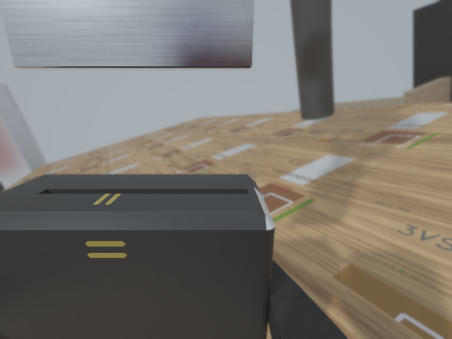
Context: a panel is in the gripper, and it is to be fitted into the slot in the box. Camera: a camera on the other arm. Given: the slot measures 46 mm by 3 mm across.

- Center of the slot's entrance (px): [145, 191]
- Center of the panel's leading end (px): [134, 68]
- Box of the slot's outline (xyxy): [37, 188, 248, 193]
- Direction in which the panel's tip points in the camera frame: [0.00, 0.96, 0.28]
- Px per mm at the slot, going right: 4.7
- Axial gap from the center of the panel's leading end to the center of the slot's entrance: 25.4 mm
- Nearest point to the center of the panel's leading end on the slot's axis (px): [133, 68]
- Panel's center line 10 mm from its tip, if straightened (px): [129, 8]
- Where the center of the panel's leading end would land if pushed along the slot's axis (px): [146, 191]
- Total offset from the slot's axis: 0.3 mm
